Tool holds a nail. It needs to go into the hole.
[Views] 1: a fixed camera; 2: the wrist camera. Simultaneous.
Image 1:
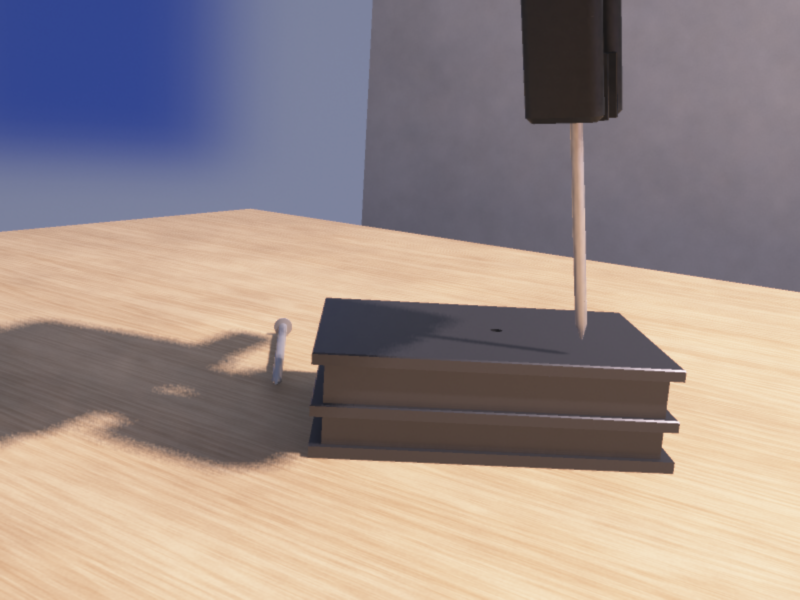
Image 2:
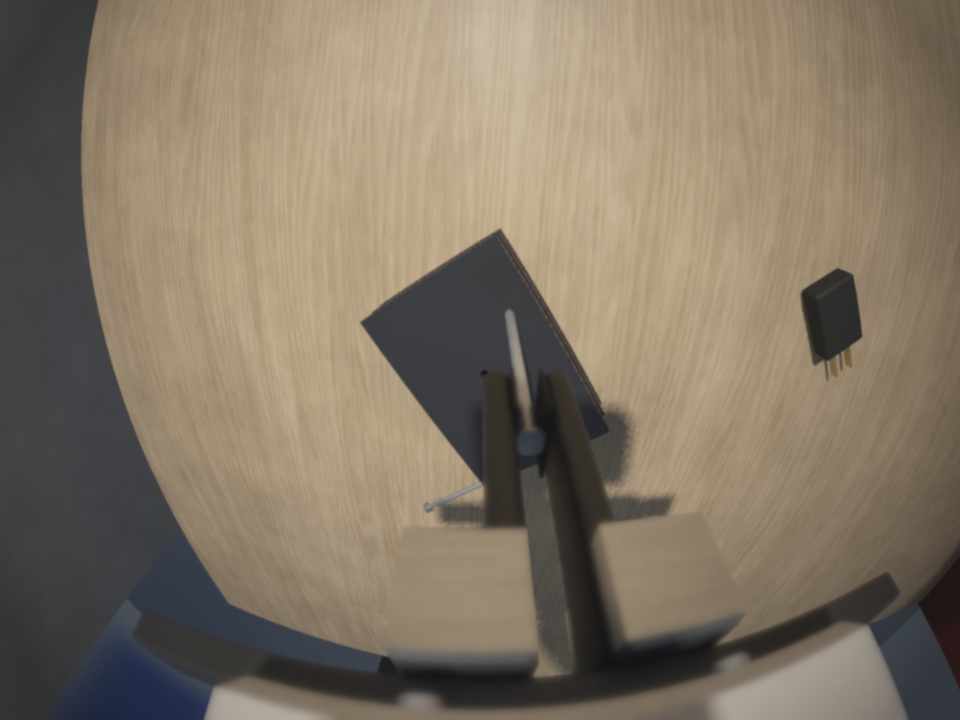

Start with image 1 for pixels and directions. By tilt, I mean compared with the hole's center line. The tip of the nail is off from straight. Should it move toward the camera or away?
toward
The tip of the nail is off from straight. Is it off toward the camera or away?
away
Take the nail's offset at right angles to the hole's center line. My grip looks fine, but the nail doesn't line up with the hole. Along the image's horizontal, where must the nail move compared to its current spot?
To the left of it.
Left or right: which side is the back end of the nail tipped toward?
Left
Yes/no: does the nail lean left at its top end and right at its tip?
yes
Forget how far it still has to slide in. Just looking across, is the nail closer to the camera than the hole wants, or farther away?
closer
